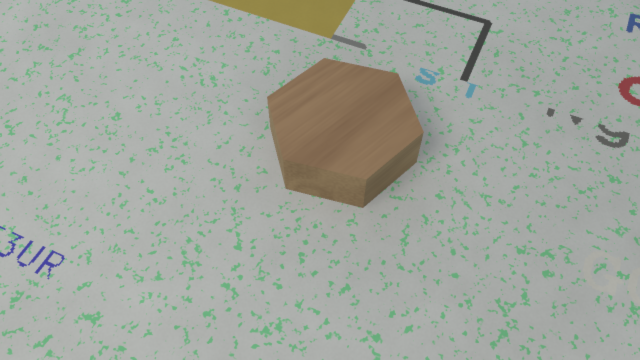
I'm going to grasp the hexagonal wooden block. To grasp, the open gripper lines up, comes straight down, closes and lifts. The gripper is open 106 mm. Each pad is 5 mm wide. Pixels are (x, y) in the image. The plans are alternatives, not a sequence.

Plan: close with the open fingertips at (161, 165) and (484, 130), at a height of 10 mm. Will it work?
Yes

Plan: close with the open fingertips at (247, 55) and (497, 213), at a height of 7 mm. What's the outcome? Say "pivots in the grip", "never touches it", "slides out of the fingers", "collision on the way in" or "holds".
holds

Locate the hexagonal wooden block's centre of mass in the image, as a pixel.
(342, 130)

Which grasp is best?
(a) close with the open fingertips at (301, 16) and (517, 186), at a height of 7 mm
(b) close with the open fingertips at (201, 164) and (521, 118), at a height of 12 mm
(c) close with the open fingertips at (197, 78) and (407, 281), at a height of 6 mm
(b)

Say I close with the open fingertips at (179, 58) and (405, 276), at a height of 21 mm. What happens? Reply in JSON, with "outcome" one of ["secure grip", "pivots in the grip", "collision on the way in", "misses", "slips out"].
{"outcome": "misses"}

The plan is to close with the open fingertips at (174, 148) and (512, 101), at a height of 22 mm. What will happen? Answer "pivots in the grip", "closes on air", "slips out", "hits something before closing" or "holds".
closes on air

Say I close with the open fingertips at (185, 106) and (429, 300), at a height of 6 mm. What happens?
A finger catches its edge, and pushes it aside.

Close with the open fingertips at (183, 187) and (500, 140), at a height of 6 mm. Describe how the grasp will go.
It's held firmly, and lifts cleanly.

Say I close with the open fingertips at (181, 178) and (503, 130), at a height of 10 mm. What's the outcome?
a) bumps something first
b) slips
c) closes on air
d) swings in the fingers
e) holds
e

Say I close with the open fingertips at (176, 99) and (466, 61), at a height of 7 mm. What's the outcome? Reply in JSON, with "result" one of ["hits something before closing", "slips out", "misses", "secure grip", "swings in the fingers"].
{"result": "slips out"}
